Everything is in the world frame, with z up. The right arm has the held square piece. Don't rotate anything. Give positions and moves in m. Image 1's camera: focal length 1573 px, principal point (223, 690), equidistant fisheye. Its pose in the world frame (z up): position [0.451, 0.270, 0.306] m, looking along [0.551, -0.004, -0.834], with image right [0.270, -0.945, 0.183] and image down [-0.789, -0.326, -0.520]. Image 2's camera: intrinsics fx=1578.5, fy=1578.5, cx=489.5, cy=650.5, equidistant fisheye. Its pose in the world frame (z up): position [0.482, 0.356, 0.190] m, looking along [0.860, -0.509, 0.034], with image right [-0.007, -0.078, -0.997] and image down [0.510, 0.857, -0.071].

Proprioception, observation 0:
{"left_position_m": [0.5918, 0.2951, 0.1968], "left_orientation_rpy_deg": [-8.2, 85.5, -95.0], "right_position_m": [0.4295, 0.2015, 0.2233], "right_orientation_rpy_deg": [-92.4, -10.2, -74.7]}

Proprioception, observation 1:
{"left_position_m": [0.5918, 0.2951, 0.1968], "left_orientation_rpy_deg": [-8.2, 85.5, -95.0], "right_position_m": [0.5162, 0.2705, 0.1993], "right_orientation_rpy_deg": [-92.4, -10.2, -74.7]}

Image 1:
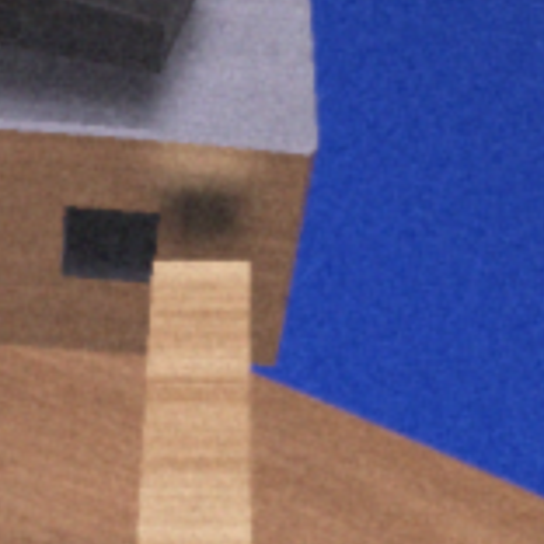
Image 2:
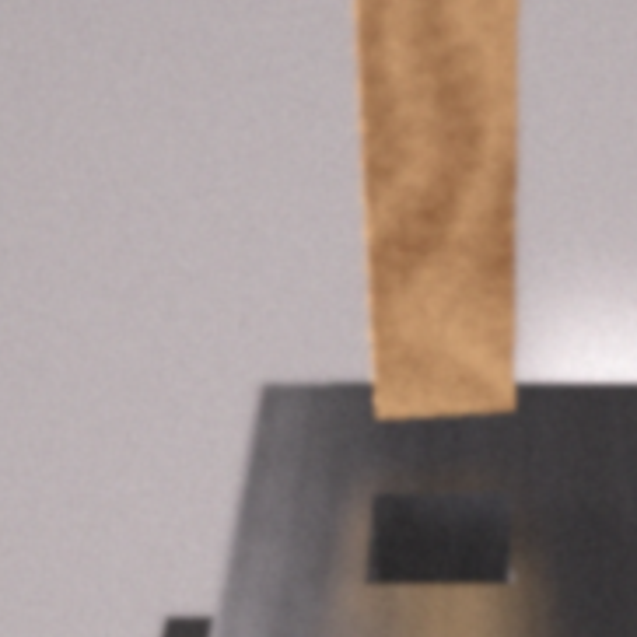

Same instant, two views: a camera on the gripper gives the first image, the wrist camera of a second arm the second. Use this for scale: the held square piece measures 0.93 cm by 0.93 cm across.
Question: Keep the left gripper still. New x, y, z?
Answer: [0.5918, 0.2951, 0.1968]
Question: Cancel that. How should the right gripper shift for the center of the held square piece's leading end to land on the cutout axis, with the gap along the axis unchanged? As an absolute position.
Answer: [0.5137, 0.2797, 0.1985]
